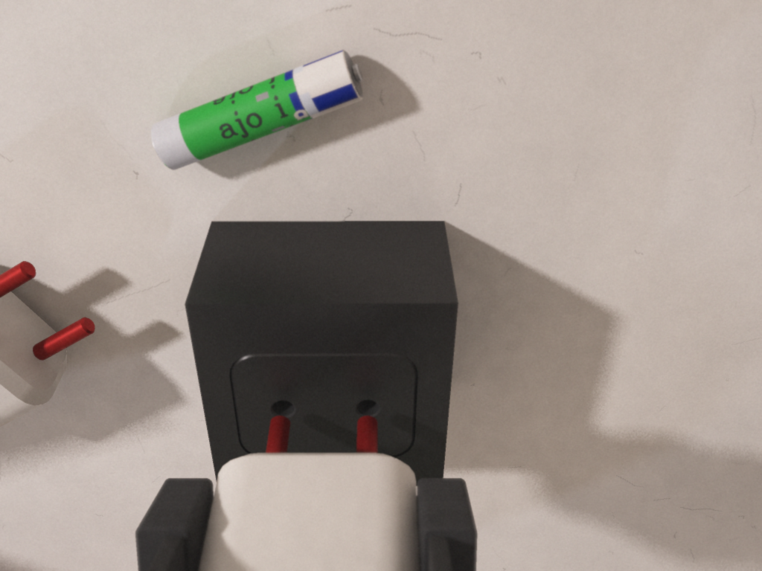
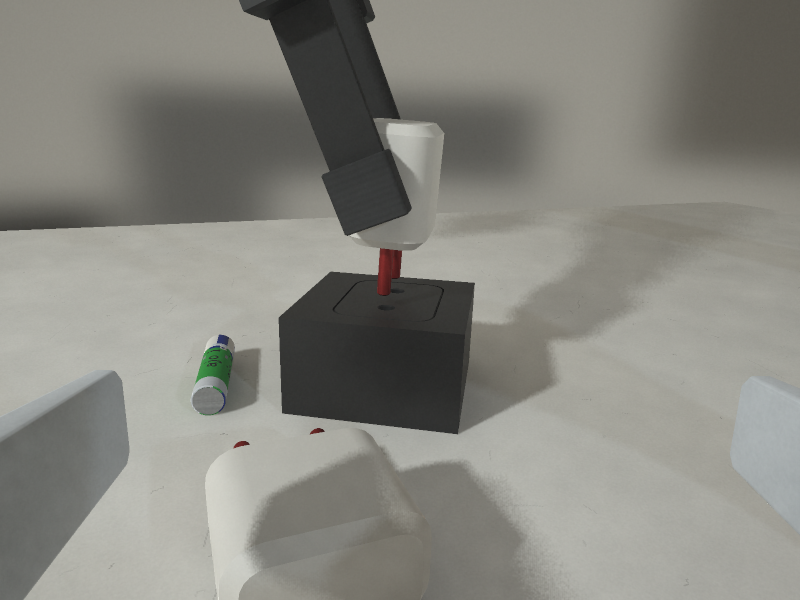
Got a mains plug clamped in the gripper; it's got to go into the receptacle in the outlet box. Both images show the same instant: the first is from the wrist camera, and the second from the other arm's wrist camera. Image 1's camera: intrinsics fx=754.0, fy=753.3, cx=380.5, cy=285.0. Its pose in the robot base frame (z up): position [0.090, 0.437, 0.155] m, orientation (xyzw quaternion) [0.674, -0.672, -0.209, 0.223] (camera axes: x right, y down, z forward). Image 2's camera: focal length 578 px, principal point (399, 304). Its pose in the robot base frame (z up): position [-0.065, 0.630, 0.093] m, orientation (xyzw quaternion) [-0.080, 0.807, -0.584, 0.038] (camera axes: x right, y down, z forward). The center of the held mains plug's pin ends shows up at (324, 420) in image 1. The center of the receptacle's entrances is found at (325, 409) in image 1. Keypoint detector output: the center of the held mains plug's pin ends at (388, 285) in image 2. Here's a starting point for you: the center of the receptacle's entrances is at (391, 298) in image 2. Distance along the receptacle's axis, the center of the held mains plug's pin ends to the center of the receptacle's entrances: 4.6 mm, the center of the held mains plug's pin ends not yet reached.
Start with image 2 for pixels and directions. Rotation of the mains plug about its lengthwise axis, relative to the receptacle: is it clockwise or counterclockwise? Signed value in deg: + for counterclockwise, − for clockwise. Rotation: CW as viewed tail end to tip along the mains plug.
+1
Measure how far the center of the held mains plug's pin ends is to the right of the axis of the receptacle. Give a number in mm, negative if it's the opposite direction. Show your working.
Tip at (388, 285), receptacle at (391, 298)
Gap along the axis ≈ 4.6 mm
Pushed straight in, it lands at (388, 298)
Its miss has a component of 3.2 px left
Scale that way ≈ 2.95 px/mm
Offset = 3.2 / 2.95 = 1.1 mm
Final answer: -1.1
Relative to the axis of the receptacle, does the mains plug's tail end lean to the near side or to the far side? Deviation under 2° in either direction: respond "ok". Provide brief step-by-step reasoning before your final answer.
If it were straight, the mains plug would be seen about 73° from end-on
It's seen about 72° from end-on
Its tail end leans 73 - 72 = 1° to the near side, so its tip points to the far side
Final answer: ok
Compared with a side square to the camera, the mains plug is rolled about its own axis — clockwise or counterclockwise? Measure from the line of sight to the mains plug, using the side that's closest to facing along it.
Clockwise
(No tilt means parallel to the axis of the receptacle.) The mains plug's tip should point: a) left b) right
b
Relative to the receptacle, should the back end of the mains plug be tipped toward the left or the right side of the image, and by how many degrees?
Toward the left side, 3 degrees
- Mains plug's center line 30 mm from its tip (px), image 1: (314, 542)
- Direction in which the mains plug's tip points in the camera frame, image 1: [0.00, -0.62, 0.78]
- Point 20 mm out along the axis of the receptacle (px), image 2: (393, 240)
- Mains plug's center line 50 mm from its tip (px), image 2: (400, 131)
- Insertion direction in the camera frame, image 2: [-0.03, 0.95, 0.31]
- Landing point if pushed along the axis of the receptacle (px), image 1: (325, 405)
